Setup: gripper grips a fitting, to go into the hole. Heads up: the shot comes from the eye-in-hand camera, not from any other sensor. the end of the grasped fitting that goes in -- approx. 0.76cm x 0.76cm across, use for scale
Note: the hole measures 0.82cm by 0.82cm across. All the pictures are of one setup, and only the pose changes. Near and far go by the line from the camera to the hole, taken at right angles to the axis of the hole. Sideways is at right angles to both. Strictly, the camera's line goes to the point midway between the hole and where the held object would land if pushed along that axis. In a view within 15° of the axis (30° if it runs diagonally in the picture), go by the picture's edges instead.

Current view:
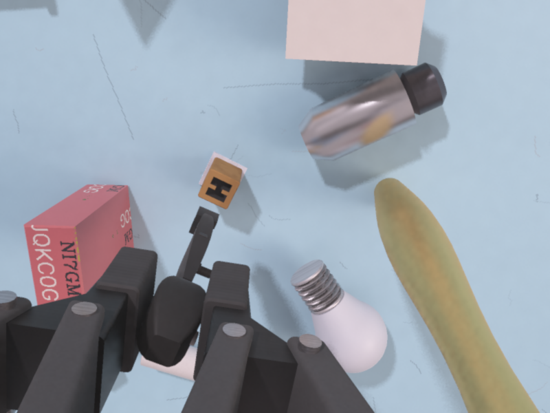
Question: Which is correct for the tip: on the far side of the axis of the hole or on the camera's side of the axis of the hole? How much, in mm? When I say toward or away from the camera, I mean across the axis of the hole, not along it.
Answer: 4.7 mm to the far side
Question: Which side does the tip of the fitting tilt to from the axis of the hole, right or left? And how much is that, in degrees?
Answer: 0 degrees
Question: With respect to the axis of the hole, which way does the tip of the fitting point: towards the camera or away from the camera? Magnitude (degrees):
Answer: 0 degrees
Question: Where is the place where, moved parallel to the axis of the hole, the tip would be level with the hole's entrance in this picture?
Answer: [212, 199]

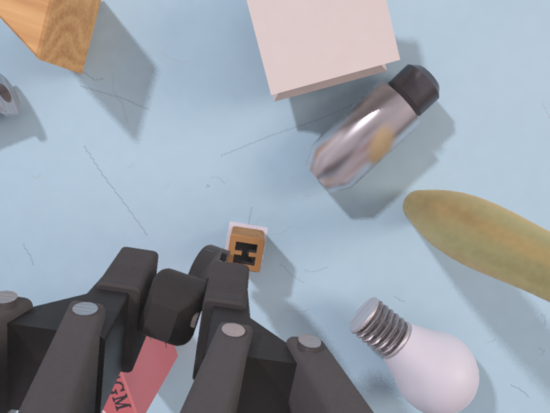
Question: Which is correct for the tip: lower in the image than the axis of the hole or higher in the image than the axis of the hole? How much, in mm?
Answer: 0.6 mm lower
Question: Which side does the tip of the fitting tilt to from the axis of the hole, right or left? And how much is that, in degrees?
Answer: 5 degrees right
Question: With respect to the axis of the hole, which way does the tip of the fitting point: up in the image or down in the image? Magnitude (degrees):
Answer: 3 degrees down
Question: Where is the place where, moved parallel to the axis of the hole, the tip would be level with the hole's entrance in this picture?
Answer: [218, 255]

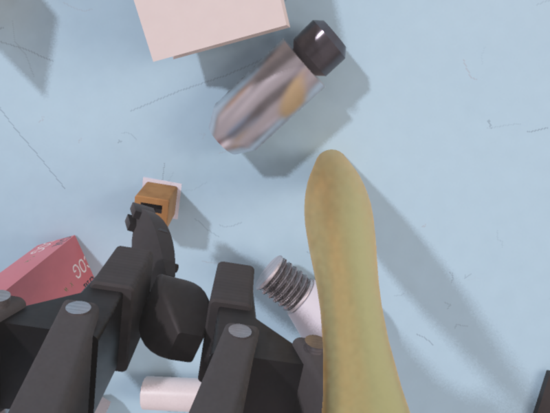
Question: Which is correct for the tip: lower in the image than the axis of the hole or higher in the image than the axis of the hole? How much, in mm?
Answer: 4.8 mm higher
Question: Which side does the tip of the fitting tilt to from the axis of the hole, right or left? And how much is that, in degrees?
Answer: 21 degrees left
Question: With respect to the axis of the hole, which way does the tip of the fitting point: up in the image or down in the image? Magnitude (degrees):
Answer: 4 degrees up
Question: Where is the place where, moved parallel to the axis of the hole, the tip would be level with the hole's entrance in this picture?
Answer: [147, 201]

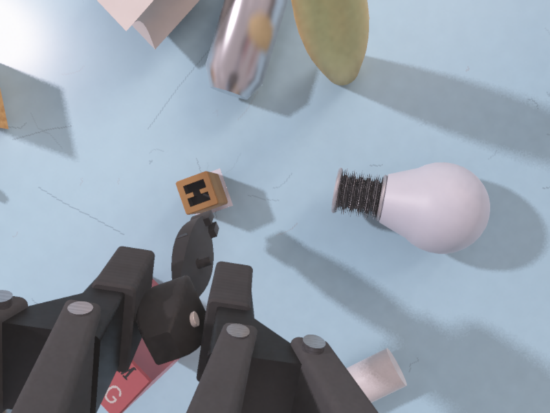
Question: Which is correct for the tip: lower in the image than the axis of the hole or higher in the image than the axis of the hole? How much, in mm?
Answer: 10.5 mm lower
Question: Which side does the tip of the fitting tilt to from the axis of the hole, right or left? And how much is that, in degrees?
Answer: 6 degrees left
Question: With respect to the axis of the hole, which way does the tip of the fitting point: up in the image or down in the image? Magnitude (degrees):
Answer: 18 degrees up
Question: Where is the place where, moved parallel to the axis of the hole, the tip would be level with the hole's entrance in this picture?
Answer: [207, 221]

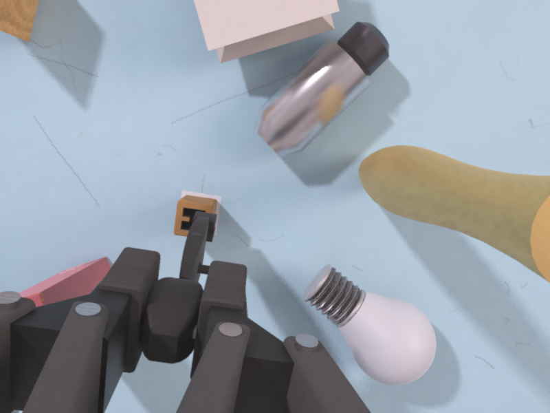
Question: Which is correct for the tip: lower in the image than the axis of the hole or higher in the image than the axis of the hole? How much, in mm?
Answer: 0.5 mm lower
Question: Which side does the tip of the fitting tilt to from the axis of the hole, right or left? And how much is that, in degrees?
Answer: 1 degree right
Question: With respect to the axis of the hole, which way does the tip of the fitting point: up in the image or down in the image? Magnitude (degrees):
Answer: 12 degrees up
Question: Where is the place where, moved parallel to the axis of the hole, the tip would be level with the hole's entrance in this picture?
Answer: [205, 221]

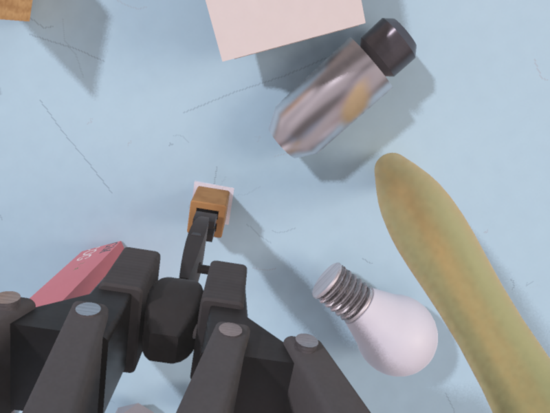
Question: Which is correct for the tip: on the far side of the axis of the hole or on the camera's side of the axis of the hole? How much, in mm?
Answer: 0.0 mm
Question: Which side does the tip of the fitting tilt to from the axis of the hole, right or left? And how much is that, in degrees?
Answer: 0 degrees
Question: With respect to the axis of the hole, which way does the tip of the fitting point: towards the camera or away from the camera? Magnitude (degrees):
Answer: 0 degrees
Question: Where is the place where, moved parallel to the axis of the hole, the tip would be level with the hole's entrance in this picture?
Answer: [206, 219]

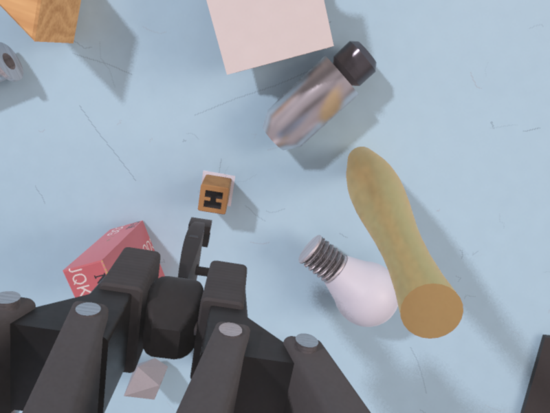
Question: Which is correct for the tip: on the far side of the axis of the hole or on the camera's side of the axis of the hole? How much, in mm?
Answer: 4.3 mm to the camera's side
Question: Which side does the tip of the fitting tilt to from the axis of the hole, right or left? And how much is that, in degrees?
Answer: 1 degree left
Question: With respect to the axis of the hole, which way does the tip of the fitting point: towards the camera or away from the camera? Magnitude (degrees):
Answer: 2 degrees away
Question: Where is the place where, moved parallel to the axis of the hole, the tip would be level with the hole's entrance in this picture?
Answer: [214, 190]
